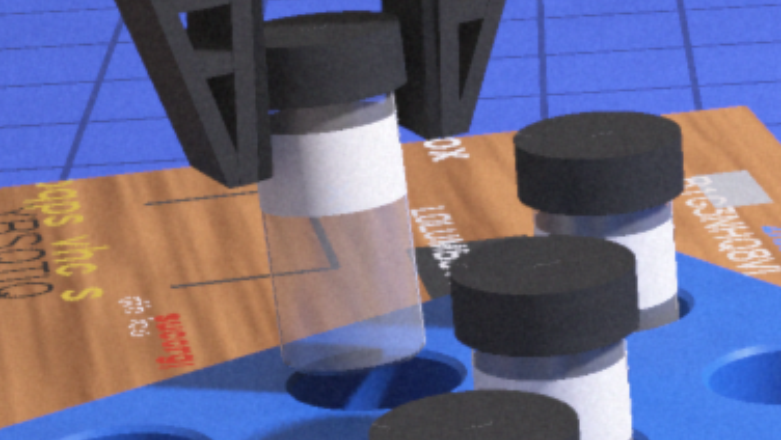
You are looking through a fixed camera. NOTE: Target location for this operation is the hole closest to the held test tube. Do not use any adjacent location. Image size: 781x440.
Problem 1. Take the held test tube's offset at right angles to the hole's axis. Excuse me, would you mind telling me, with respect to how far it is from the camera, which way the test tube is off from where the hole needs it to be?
Too far from the camera

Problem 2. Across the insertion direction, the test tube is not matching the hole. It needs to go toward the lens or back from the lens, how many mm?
Toward the lens, 4 mm.

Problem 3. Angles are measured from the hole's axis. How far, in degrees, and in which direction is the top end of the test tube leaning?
2.3° to the left

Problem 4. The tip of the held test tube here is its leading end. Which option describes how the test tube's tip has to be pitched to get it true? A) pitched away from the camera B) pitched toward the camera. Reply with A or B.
A

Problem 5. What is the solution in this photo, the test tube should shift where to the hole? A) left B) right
B
